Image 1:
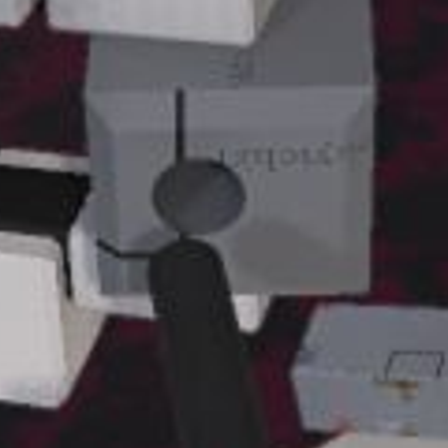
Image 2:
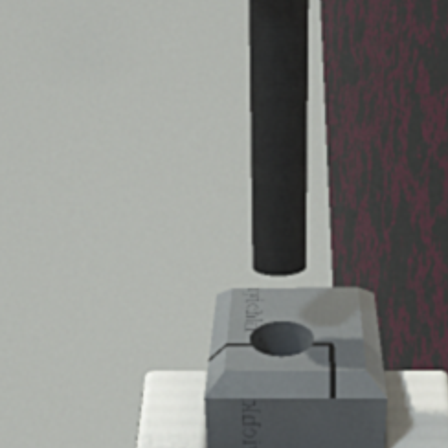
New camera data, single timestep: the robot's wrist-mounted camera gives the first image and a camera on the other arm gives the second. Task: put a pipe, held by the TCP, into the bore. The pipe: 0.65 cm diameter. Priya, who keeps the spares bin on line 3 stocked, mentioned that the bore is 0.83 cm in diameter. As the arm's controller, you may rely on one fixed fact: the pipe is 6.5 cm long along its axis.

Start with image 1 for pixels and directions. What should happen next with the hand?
Swing the pipe's tail end 10° left, pivoting on its tip. Move the pipe 0.8 mm right. Then push it straight in.
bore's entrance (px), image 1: (198, 197)
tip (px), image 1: (185, 270)
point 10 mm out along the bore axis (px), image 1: (194, 265)
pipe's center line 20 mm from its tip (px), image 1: (220, 425)
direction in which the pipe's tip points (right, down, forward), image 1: [-0.07, -0.67, 0.74]
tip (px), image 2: (279, 267)
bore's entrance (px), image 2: (281, 338)
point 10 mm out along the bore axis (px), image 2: (280, 269)
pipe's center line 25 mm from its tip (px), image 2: (278, 52)
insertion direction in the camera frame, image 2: [0.05, 0.82, 0.57]
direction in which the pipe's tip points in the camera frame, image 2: [0.03, 0.91, 0.42]
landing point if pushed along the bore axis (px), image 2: (280, 341)
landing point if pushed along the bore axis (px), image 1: (189, 195)
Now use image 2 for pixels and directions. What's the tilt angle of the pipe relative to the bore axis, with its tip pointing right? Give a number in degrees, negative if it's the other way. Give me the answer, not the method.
-1
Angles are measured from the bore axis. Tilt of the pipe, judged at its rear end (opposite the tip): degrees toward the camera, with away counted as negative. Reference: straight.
-10°
